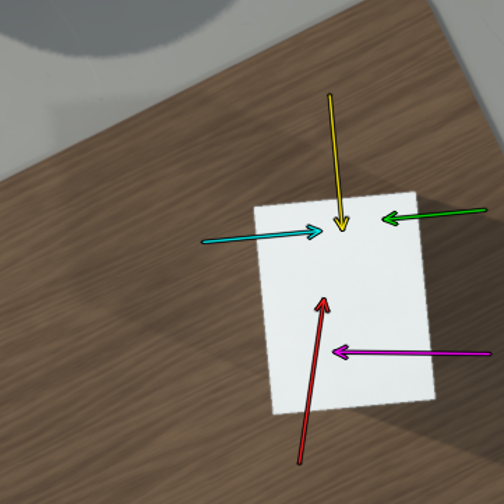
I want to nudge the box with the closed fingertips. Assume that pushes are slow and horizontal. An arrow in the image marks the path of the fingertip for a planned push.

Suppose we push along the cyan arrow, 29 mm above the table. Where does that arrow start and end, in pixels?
From (203, 242) to (320, 231)

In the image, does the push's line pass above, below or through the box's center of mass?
Above it

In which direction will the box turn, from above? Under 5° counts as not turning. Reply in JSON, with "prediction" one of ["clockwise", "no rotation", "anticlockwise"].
{"prediction": "clockwise"}
